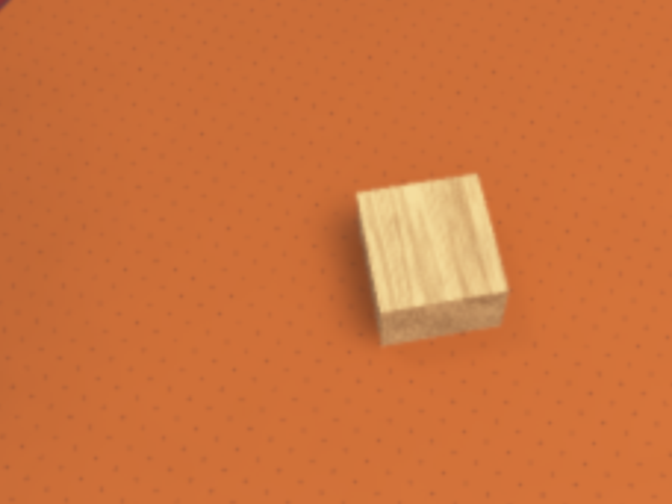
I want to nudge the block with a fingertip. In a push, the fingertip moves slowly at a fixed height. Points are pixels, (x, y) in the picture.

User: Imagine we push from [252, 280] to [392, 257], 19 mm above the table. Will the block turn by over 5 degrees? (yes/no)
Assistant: no
